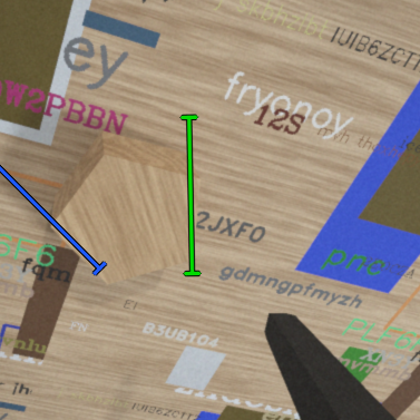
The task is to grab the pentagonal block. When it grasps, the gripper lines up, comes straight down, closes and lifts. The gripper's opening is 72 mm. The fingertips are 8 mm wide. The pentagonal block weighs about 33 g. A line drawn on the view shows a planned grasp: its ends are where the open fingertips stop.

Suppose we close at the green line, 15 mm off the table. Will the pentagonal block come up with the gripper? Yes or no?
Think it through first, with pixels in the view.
Open fingertips: (189, 117) and (192, 273)
Way in: clear.
The fingers overlap it by 10 mm from their tips.
Width at the pads: 38 mm
Once gripped, the pads press on it about 20° from head-on.
Weight: about 33 g
Center of mass: (128, 207), 24 mm horizontally from the middle of where it's gripped
The pads can hold that.
Answer: Yes
